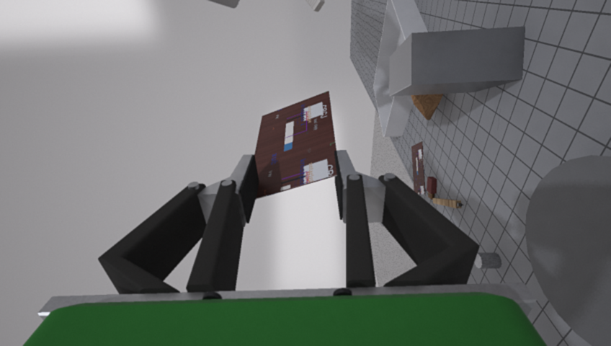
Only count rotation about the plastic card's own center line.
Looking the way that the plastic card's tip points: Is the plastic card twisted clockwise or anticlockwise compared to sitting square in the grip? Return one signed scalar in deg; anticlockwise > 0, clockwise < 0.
+19
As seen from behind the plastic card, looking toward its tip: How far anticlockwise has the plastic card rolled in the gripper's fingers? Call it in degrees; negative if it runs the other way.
+19
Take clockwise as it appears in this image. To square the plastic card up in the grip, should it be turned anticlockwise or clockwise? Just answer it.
Clockwise
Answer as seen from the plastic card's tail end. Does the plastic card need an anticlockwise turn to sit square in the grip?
No
